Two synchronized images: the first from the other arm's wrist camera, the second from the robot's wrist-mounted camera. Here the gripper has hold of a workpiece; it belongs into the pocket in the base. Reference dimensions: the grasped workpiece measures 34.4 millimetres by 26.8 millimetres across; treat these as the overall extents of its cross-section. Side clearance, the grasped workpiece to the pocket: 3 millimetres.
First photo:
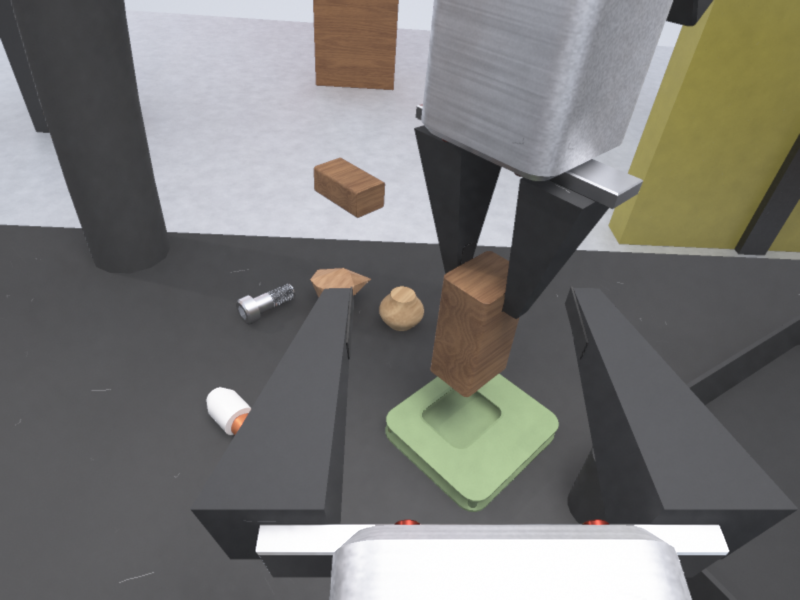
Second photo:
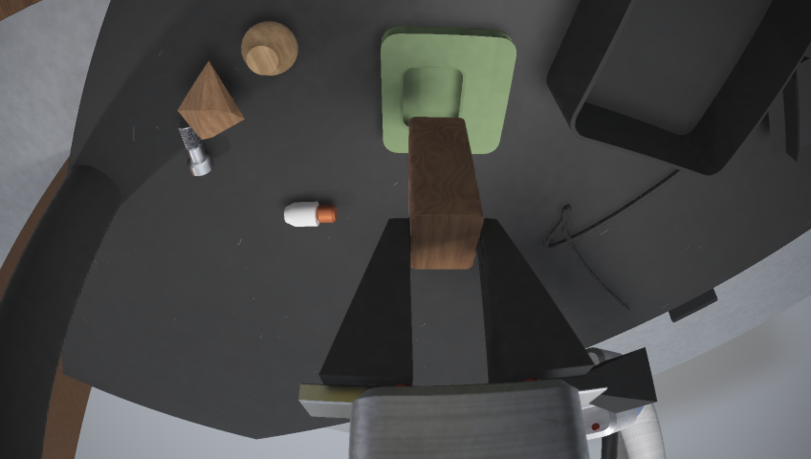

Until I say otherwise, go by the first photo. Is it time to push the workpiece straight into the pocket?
Yes. It's lined up and straight, so push it straight in.
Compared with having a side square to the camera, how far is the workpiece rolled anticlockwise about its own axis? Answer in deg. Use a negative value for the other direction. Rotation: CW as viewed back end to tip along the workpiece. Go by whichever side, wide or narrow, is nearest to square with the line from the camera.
-32
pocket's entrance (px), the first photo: [462, 412]
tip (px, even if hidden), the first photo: [468, 368]
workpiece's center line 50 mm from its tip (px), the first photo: [483, 296]
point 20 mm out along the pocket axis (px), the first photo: [467, 390]
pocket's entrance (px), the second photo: [432, 99]
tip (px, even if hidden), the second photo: [435, 145]
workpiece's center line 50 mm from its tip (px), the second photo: [442, 220]
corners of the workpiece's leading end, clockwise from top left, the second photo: [409, 116], [464, 118], [457, 170], [408, 170]
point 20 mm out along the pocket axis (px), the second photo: [434, 119]
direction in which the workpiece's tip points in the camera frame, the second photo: [0.01, -0.76, 0.65]
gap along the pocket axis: 39 mm
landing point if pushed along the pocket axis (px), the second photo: [430, 103]
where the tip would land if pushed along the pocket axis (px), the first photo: [458, 413]
